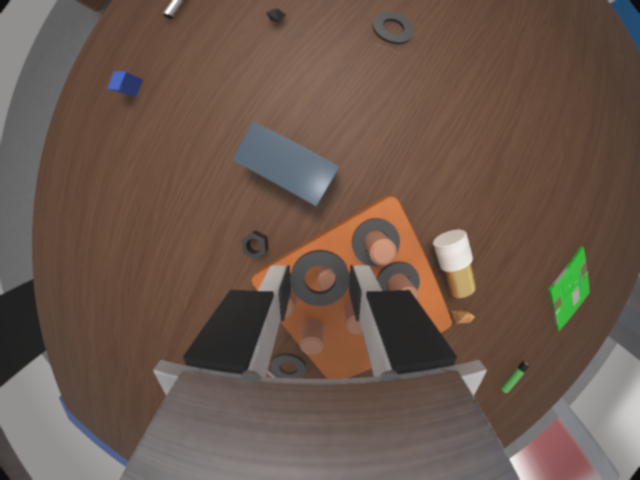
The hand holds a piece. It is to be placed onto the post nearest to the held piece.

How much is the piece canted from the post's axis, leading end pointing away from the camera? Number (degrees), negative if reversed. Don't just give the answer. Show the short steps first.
Leading end at [319, 277]
10 mm back along its center line: [320, 284]
If it were straight, that would be at [319, 283]
The difference has a component of 0.4 px away from the camera
At about 1.58 px/mm, that's 0.4 / 1.58 = 0.3 mm
Its rear end leans asin(0.3 / 10) = 2° that way, so its leading end points towards the camera
Answer: -2
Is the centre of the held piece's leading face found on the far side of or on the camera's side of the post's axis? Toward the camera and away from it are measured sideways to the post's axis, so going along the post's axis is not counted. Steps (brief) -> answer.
Leading end at [319, 277], post at [330, 282]
Gap along the axis ≈ 5.1 mm
Pushed straight on, it lands at [320, 274]
Its miss has a component of 8.3 px towards the camera
Scale that way ≈ 1.45 px/mm
Offset = 8.3 / 1.45 = 5.7 mm
Answer: camera's side
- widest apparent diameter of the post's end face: 21 px
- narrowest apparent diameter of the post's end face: 19 px
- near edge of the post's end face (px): [331, 273]
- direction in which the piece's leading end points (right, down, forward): [-0.03, -0.26, 0.96]
